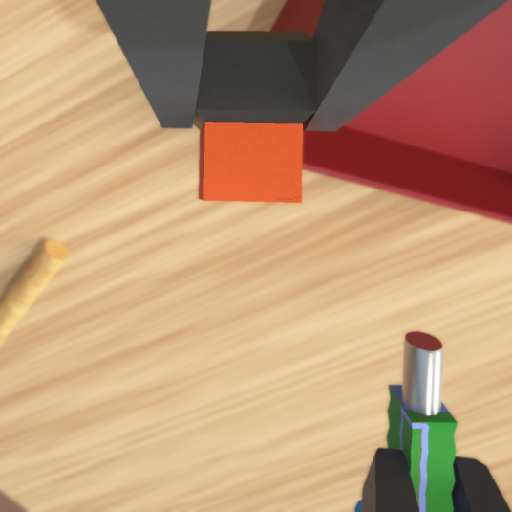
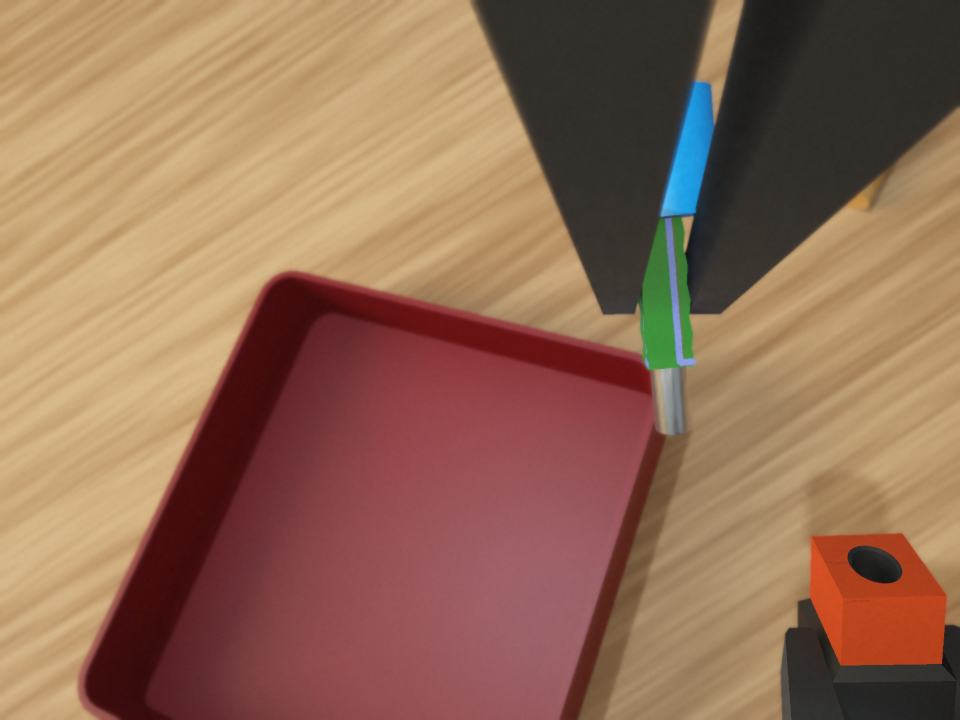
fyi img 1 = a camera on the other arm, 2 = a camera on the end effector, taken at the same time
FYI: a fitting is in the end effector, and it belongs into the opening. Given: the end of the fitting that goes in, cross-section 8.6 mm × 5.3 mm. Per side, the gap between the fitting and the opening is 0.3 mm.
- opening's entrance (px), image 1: (246, 201)
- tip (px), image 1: (423, 340)
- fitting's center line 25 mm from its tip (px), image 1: (417, 492)
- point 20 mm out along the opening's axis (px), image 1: (243, 335)
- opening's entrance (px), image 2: (874, 563)
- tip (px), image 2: (673, 428)
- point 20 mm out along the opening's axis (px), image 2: (880, 437)
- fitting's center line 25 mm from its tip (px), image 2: (658, 259)
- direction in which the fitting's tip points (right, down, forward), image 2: [0.11, 0.99, 0.11]
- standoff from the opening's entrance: 20.6 mm
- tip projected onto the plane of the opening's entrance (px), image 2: (677, 551)
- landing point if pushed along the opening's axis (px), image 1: (425, 205)
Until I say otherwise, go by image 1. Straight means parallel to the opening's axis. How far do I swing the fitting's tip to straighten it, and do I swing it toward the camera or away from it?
11.3°, away from the camera
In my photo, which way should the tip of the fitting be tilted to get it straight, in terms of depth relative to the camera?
Away from the camera
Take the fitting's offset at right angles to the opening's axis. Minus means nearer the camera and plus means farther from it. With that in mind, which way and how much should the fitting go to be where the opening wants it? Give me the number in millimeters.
-10.6 mm
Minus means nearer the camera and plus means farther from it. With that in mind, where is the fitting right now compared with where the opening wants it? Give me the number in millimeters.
+10.6 mm
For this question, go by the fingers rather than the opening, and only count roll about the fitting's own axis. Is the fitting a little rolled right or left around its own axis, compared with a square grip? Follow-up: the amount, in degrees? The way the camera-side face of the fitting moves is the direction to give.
right, 1.2°
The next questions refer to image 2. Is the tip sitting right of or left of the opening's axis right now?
left
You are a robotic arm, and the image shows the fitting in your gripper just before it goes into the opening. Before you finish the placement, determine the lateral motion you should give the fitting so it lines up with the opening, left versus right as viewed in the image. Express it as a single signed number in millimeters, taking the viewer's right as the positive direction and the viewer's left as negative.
+28.0 mm
